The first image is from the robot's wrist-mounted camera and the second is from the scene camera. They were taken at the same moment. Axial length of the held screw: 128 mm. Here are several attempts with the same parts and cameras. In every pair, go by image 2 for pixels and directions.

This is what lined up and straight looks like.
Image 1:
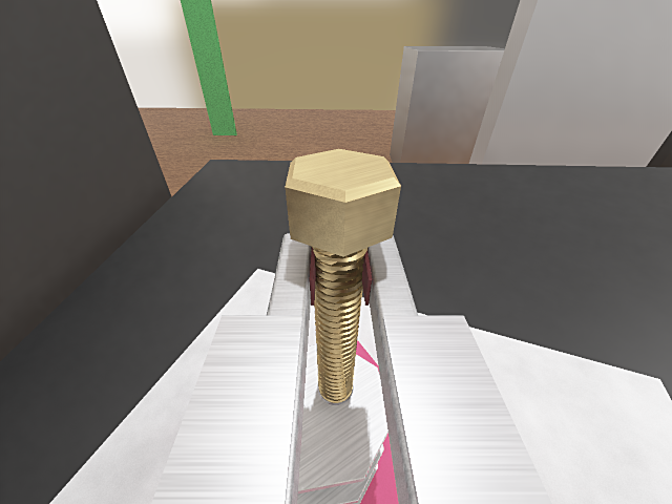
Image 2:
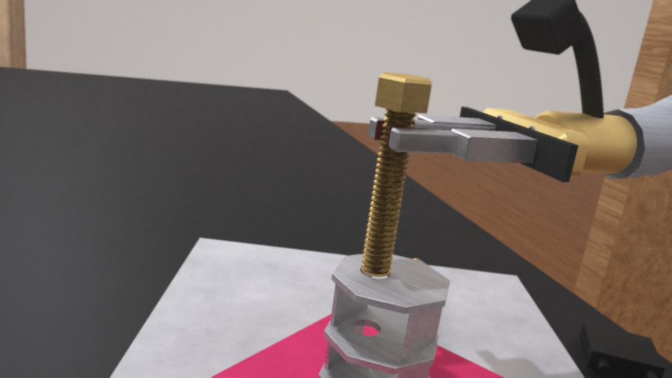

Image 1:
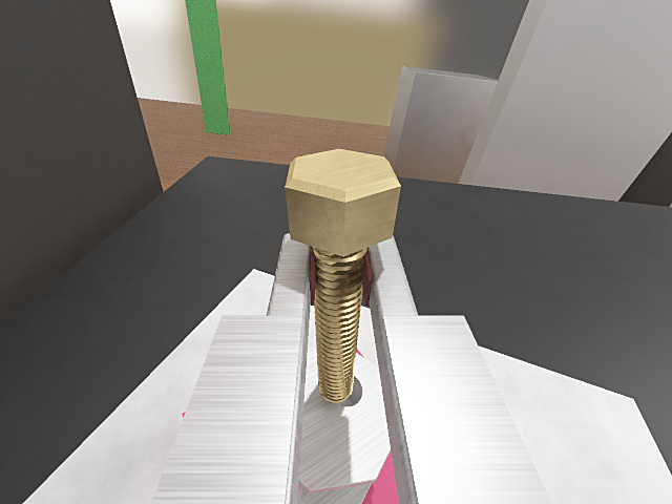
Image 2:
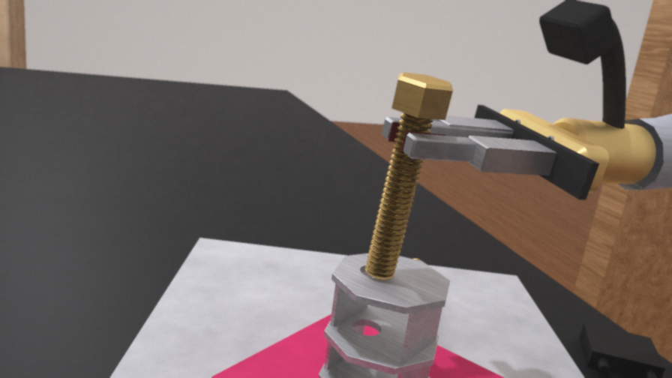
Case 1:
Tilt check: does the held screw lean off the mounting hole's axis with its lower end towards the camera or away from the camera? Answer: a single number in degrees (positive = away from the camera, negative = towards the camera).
4

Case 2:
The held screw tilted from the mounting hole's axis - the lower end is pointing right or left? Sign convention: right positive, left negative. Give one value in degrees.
-4

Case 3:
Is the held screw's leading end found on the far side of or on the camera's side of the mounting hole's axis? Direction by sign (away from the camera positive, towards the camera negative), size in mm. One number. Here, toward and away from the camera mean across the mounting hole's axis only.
-5.2
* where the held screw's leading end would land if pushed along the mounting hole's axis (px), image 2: (379, 275)
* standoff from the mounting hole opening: 2.2 mm

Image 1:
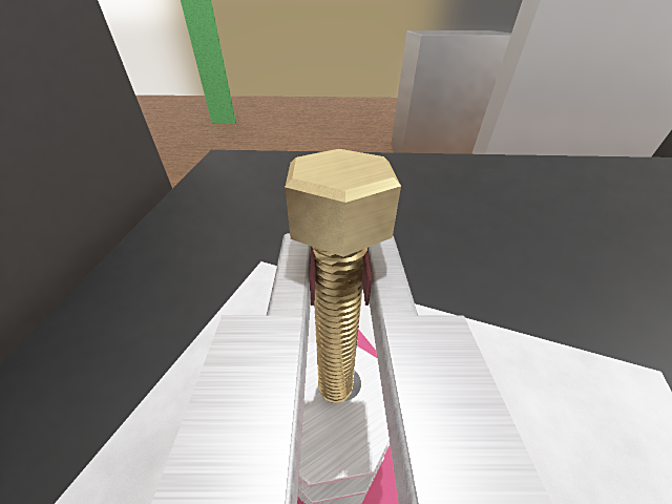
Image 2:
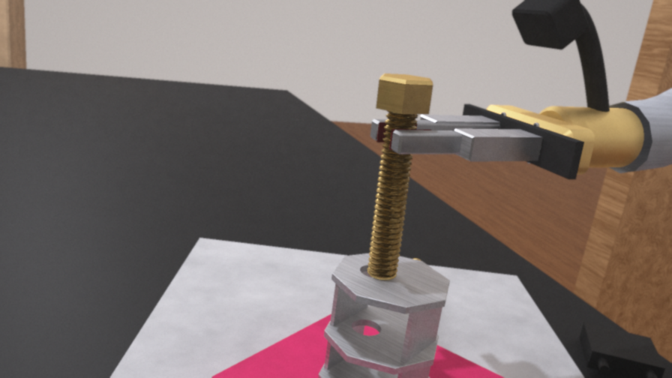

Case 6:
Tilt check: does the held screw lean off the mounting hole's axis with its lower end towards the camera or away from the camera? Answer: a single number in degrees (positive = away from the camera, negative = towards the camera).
1

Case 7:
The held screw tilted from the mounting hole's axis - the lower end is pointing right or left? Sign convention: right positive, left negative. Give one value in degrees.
2

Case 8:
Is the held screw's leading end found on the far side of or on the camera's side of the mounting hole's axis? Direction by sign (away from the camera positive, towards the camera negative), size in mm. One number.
-3.1
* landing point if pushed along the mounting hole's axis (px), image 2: (381, 274)
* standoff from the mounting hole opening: 0.5 mm
